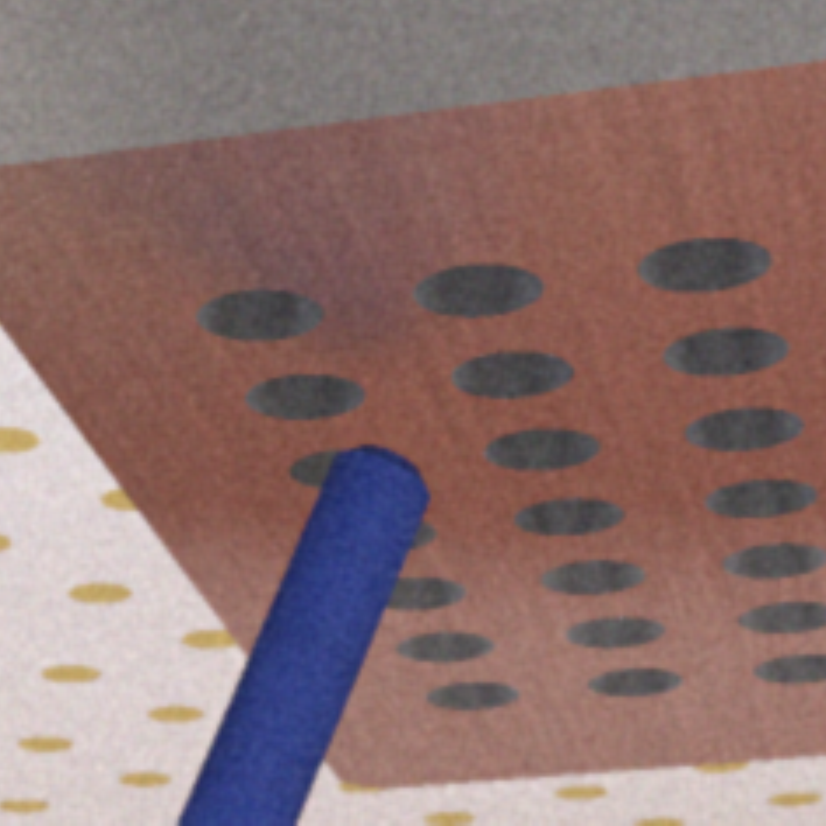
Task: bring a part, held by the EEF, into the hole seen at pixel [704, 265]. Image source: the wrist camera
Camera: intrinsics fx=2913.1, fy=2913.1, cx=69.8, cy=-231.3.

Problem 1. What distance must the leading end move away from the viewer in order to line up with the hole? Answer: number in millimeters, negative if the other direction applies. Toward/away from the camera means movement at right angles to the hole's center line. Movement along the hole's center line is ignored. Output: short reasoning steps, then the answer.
Leading end at (389, 462), hole at (704, 265)
Gap along the axis ≈ 3.2 mm
Pushed straight in, it lands at (384, 390)
Its miss has a component of 102.3 px away from the viewer
Scale that way ≈ 9.87 px/mm
Offset = 102.3 / 9.87 = 10.4 mm
Answer: -10.4

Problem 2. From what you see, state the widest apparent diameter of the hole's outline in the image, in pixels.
135

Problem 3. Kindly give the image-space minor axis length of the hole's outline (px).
55

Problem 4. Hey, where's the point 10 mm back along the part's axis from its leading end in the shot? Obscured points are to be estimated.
(296, 681)

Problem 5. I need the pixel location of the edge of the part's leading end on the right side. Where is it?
(419, 473)

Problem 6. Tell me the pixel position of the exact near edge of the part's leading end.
(387, 448)

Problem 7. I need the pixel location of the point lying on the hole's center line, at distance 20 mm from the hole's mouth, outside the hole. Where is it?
(775, 795)

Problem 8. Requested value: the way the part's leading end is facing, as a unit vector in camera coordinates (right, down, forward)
[0.42, -0.76, 0.50]

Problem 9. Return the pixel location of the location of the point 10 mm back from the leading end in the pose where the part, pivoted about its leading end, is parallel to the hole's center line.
(404, 704)

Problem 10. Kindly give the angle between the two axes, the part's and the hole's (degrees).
25
